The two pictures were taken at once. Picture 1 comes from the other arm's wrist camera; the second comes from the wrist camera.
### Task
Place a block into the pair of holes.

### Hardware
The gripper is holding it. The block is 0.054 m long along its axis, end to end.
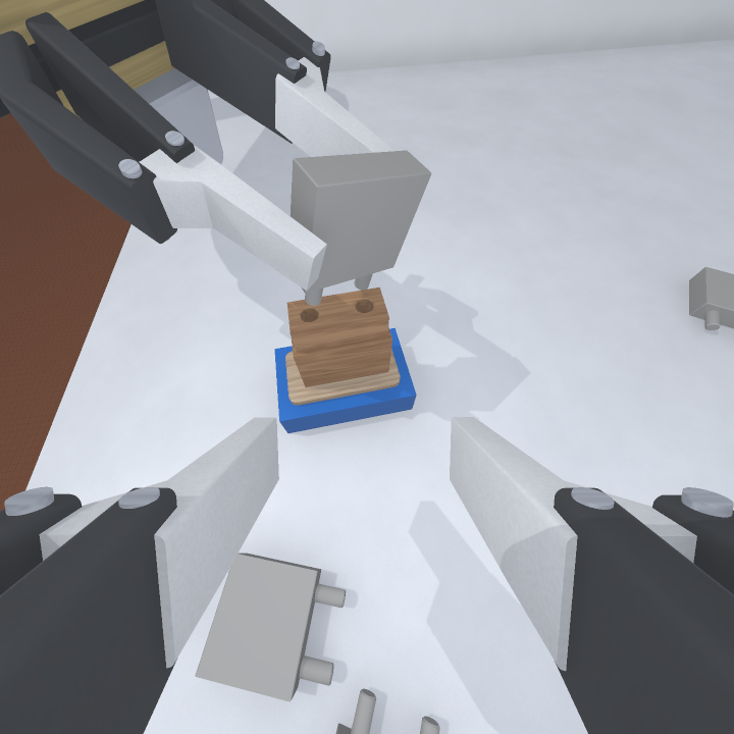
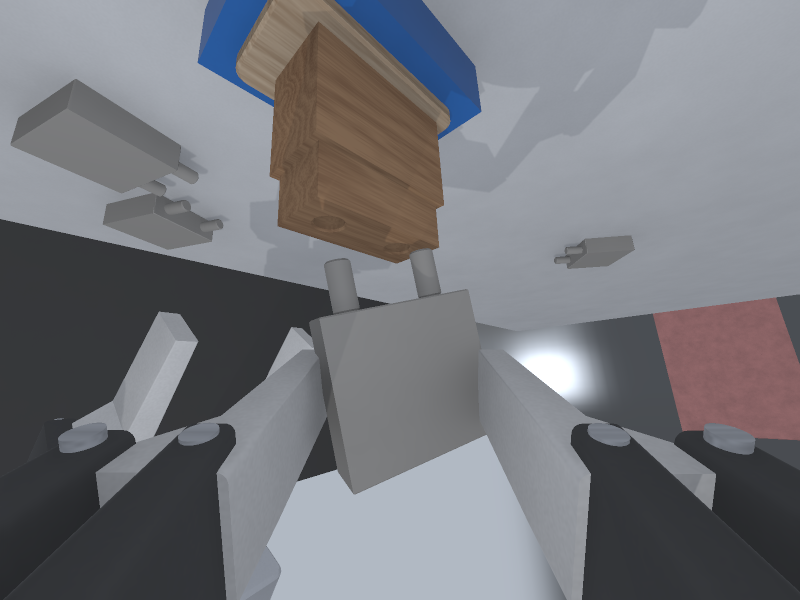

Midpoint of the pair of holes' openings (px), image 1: [337, 309]
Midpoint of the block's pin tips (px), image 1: [337, 292]
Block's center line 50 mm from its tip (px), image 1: [364, 179]
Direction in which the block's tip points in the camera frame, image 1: [-0.23, 0.52, 0.82]
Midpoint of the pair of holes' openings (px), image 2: [366, 237]
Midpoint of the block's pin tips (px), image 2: [381, 255]
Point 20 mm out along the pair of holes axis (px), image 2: [368, 305]
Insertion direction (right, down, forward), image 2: [-0.05, -0.97, 0.26]
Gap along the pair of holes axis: 6.3 mm
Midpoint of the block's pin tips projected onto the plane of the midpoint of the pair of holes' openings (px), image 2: [380, 234]
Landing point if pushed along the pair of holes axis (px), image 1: [339, 302]

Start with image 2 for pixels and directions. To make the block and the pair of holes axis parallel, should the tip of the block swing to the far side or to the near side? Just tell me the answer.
Far side

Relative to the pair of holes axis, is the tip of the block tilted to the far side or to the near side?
Near side

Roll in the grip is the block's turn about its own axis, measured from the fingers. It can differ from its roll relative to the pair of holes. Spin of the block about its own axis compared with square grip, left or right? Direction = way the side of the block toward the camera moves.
Right

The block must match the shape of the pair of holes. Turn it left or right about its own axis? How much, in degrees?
Right, 22 degrees

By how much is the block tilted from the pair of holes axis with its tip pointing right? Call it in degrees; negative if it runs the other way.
-10

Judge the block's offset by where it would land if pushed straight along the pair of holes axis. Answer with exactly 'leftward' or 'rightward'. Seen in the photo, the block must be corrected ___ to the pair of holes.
leftward

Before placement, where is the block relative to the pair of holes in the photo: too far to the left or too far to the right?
It's too far to the right.
